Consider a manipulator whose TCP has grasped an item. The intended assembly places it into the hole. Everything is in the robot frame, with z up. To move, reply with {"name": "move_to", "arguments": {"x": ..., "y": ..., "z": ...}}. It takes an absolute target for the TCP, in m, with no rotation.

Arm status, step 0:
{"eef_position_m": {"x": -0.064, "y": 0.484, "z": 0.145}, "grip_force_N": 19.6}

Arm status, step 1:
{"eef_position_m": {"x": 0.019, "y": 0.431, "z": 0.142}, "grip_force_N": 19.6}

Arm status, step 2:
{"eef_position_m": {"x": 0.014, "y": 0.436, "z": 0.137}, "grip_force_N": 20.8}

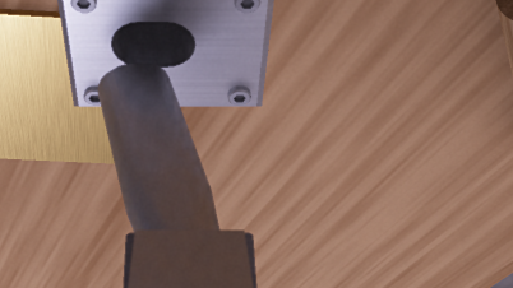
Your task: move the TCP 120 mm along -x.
{"name": "move_to", "arguments": {"x": -0.106, "y": 0.436, "z": 0.137}}
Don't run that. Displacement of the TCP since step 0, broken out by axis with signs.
{"x": 0.078, "y": -0.048, "z": -0.008}
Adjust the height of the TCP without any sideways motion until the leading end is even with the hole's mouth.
{"name": "move_to", "arguments": {"x": 0.014, "y": 0.436, "z": 0.133}}
